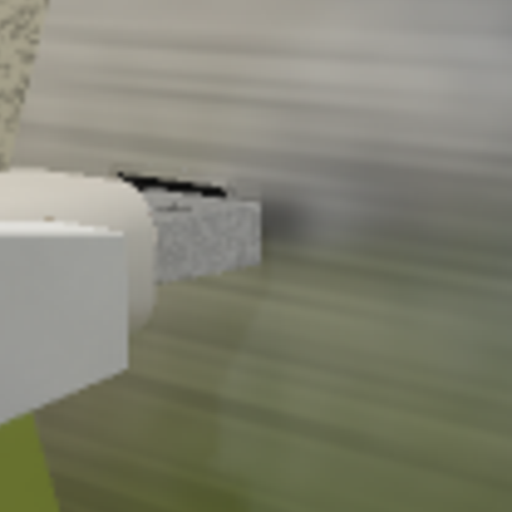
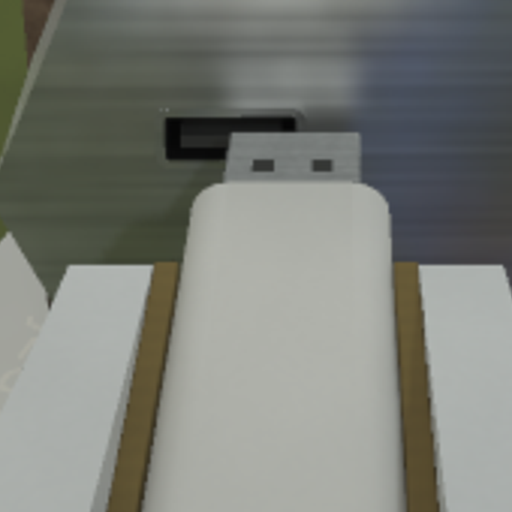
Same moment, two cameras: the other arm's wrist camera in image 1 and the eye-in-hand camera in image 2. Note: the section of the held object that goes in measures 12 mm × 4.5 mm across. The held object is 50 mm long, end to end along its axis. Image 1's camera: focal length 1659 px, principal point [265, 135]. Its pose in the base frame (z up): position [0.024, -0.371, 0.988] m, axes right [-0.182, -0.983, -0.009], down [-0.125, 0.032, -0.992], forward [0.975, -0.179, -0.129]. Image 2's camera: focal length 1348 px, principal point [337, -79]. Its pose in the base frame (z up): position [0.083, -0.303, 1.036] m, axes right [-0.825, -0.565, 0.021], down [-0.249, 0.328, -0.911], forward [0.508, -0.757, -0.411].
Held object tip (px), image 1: [207, 225]
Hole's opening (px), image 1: [169, 210]
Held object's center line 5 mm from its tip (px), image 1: [157, 234]
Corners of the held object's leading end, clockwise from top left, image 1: [154, 188], [263, 203], [264, 264], [155, 246]
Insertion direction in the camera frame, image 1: [0.68, -0.10, 0.73]
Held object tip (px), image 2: [294, 151]
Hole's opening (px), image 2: [230, 138]
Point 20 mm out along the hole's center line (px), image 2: [223, 276]
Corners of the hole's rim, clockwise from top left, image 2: [163, 116], [296, 116], [295, 159], [165, 160]
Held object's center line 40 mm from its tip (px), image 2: [277, 487]
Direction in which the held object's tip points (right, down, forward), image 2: [0.00, -0.40, 0.92]
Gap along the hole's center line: 2 mm
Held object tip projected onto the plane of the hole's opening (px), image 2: [294, 139]
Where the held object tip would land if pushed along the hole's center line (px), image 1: [225, 221]
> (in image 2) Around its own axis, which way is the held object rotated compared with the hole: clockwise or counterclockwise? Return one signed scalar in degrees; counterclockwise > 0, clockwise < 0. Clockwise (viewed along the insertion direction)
+1
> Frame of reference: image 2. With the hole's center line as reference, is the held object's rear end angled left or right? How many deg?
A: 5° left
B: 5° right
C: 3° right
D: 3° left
D
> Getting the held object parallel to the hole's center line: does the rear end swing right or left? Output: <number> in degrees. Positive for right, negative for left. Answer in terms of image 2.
+3
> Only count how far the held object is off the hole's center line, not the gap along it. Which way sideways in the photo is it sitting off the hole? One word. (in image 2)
right
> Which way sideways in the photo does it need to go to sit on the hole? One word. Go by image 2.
left
